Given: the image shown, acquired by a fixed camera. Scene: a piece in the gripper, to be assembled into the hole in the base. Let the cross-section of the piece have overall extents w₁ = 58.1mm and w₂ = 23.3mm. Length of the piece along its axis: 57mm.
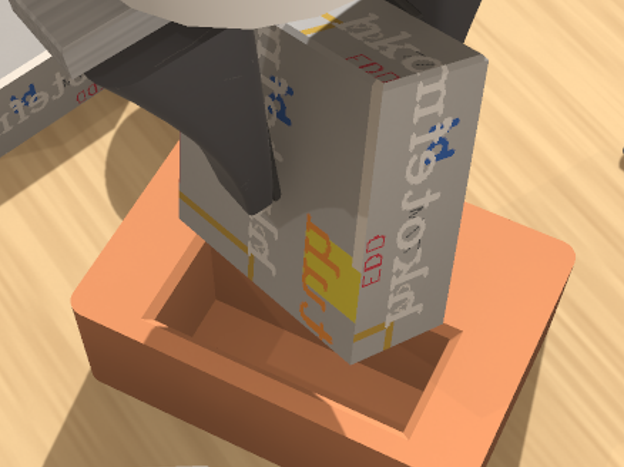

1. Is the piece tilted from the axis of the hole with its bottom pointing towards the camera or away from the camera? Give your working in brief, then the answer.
If it were straight, the piece would be seen about 32° from end-on
It's seen about 55° from end-on
Its back end leans 55 - 32 = 23° away from the camera, so its bottom points towards the camera
Answer: Towards
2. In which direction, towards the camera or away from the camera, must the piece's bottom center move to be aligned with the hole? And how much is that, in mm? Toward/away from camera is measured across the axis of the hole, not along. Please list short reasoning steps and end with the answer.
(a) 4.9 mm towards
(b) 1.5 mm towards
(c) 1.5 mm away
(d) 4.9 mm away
Bottom at x=304, y=272, hole at x=301, y=325
Gap along the axis ≈ 19.4 mm
Pushed straight in, it lands at x=303, y=319
Its miss has a component of 5.8 px away from the camera
Scale that way ≈ 3.99 px/mm
Offset = 5.8 / 3.99 = 1.5 mm
Answer: b
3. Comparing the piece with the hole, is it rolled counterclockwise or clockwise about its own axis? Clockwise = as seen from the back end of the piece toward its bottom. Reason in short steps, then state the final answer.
Across its bottom, its midline runs from x=261, y=288 to x=345, y=256
Matched to the hole, that would run from x=281, y=299 to x=326, y=247
So it's rolled about 27° clockwise
Answer: Clockwise
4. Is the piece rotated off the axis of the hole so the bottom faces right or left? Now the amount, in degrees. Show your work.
Bottom at x=304, y=272
50 mm back along its center line: x=323, y=44
If it were straight, that would be at x=308, y=115
The difference has a component of 14.2 px right
At about 5.77 px/mm, that's 14.2 / 5.77 = 2.5 mm
Its back end leans asin(2.5 / 50) = 3° that way, so its bottom points left
Answer: Left, 3 deg
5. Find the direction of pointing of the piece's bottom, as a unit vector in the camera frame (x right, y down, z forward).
[-0.07, 0.79, 0.61]
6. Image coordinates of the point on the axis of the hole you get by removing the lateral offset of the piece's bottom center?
x=302, y=278
